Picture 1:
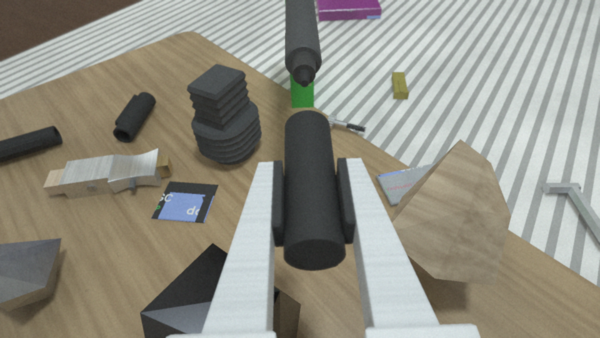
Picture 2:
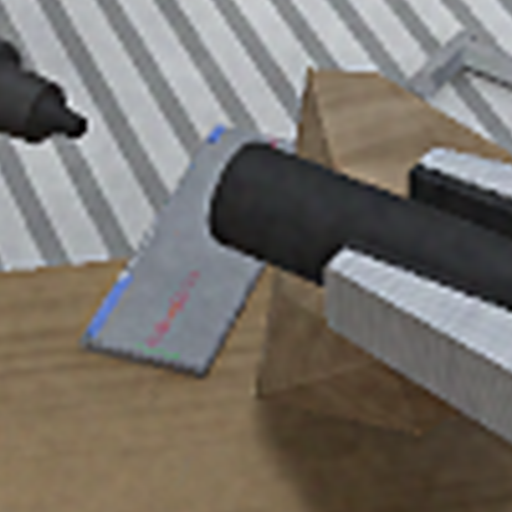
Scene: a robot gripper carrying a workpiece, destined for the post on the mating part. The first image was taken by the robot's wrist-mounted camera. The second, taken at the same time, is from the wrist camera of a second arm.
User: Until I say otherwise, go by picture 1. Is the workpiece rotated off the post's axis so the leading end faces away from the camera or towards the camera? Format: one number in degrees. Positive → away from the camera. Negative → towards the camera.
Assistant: 0.0
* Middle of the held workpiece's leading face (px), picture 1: (307, 127)
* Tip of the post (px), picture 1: (304, 83)
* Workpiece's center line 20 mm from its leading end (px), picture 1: (310, 179)
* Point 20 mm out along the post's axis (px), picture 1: (306, 122)
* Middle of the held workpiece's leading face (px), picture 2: (237, 191)
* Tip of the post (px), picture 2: (81, 128)
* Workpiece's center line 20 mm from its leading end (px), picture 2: (384, 250)
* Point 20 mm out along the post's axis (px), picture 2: (219, 184)
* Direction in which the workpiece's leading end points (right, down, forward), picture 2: [-0.88, -0.30, 0.36]
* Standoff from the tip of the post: 23 mm
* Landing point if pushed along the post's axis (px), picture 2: (81, 128)
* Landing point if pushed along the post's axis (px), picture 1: (304, 83)

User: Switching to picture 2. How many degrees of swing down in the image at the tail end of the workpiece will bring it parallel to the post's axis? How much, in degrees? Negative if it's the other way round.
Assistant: 0.0
